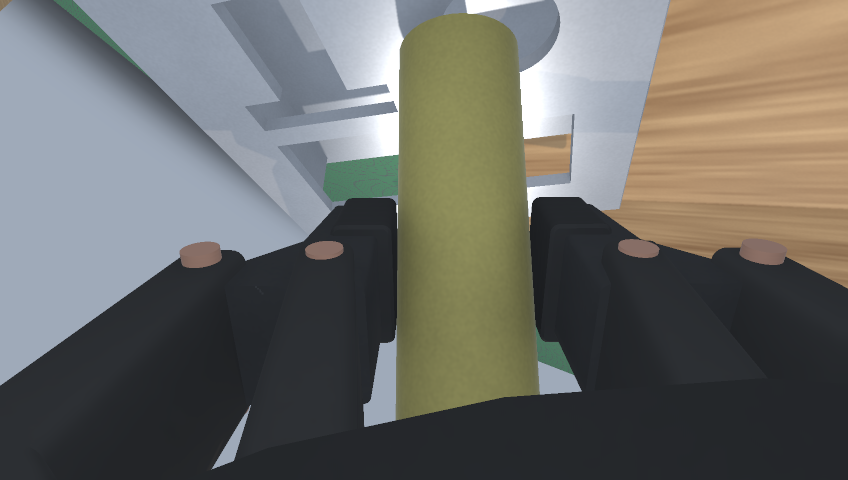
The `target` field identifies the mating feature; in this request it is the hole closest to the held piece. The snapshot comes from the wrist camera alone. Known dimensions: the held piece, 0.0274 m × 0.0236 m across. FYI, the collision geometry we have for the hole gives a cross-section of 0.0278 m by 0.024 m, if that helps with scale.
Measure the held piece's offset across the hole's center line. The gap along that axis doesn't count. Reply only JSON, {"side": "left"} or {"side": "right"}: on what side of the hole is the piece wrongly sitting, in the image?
{"side": "left"}
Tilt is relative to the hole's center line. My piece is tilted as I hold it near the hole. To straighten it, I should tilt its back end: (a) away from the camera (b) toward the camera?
b
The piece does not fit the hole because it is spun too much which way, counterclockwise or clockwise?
clockwise
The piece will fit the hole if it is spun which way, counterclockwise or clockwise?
counterclockwise
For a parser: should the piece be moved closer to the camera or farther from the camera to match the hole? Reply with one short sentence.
It should be moved closer to the camera.
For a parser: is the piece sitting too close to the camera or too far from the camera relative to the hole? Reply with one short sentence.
It is too far from the camera.
